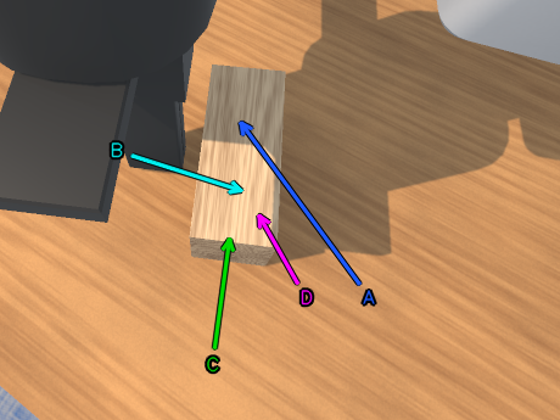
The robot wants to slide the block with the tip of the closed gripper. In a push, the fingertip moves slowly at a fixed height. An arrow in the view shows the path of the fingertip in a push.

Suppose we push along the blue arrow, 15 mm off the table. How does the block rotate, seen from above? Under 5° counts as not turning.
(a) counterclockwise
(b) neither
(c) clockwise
a

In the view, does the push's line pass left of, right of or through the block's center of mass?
Right of it

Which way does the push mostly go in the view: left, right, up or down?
up

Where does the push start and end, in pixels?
From (359, 283) to (241, 123)
